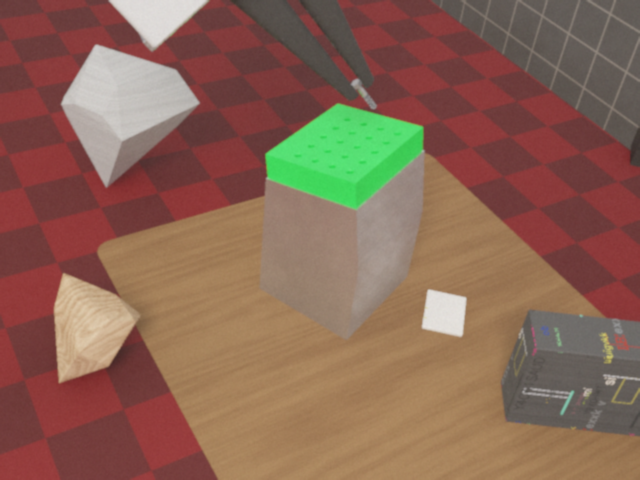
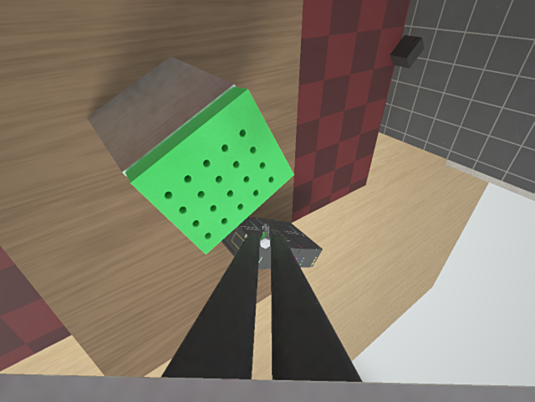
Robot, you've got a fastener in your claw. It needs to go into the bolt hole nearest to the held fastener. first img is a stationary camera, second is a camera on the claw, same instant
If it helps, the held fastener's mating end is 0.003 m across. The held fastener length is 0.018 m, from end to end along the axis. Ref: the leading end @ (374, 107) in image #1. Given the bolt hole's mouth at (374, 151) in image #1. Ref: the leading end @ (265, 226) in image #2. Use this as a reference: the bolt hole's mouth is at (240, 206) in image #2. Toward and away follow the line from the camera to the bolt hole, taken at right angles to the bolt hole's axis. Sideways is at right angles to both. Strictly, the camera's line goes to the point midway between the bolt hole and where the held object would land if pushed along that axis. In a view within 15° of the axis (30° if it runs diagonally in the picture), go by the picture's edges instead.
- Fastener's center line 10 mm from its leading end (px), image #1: (363, 93)
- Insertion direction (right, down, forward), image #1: [0.05, 0.81, 0.59]
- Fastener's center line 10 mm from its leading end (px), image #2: (265, 235)
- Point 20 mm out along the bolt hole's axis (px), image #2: (259, 222)
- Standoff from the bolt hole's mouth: 26 mm
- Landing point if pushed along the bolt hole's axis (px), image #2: (241, 205)
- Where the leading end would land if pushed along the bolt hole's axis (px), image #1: (374, 151)
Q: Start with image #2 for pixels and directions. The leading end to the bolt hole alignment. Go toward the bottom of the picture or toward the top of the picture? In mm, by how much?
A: Down, 1 mm
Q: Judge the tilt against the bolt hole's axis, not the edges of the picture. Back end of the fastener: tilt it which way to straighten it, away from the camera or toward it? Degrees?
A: Away from the camera, 27.5°
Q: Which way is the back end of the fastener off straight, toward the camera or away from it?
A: Toward the camera, by 27.5°.
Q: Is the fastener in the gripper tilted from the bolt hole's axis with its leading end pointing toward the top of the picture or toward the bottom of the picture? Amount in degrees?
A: Up, 18.4 degrees
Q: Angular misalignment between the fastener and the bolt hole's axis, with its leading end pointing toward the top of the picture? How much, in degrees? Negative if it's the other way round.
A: 18.4
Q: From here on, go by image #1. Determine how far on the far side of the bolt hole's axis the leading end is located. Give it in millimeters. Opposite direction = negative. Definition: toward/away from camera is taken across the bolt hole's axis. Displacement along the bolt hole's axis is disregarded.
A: 1
